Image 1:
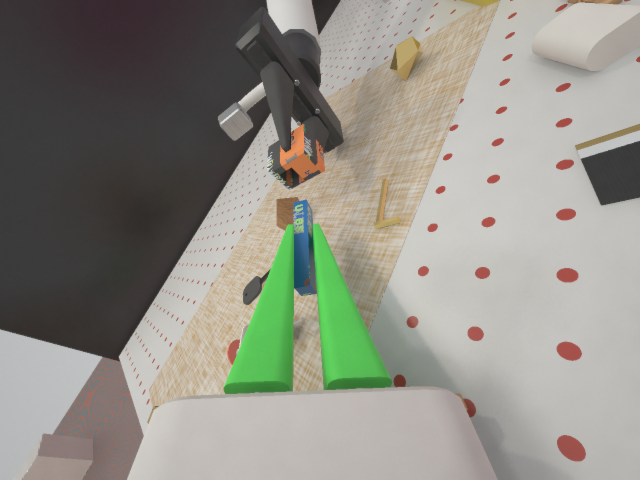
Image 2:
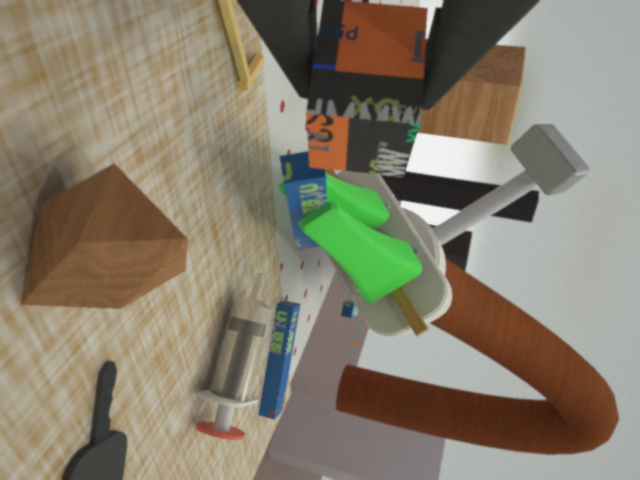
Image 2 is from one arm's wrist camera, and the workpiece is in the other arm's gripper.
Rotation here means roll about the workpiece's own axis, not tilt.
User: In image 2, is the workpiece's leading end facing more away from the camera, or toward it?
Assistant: toward

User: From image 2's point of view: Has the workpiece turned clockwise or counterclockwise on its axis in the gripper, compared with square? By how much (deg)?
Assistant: clockwise, 18°
